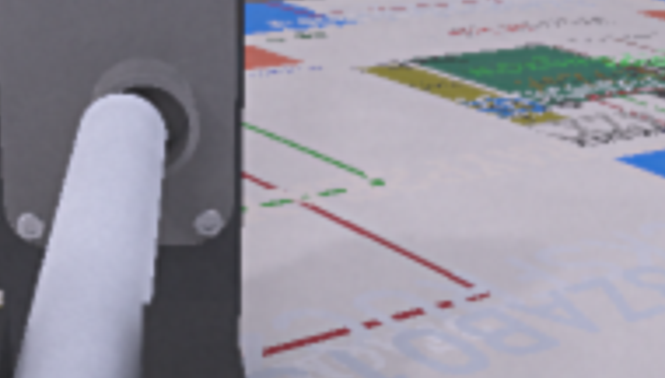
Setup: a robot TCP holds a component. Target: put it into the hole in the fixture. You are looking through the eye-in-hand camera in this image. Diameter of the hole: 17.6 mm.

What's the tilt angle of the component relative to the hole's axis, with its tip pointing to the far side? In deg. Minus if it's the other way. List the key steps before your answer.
If it were straight, the component would be seen about 16° from end-on
It's seen about 21° from end-on
Its tail end leans 21 - 16 = 5° to the far side, so its tip points to the near side
Answer: -5
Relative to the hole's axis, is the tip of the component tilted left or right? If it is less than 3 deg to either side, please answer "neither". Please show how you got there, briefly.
Tip at [122, 134]
50 mm back along its center line: [101, 253]
If it were straight, that would be at [123, 225]
The difference has a component of 23.7 px left
At about 6.73 px/mm, that's 23.7 / 6.73 = 3.5 mm
Its tail end leans asin(3.5 / 50) = 4° that way, so its tip points right
Answer: Right
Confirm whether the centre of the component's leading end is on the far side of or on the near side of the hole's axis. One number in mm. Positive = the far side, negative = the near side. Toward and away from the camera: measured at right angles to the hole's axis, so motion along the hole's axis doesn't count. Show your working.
Tip at [122, 134], hole at [144, 129]
Gap along the axis ≈ 8.1 mm
Pushed straight in, it lands at [122, 122]
Its miss has a component of 7.7 px to the near side
Scale that way ≈ 5.01 px/mm
Offset = 7.7 / 5.01 = 1.5 mm
Answer: -1.5
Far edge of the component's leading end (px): [124, 173]
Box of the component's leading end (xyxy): [79, 94, 165, 173]
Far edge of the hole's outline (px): [145, 173]
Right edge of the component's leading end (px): [165, 133]
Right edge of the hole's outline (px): [190, 127]
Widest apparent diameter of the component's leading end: 86 px
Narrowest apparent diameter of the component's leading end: 80 px
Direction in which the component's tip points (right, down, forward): [0.06, -0.54, 0.84]
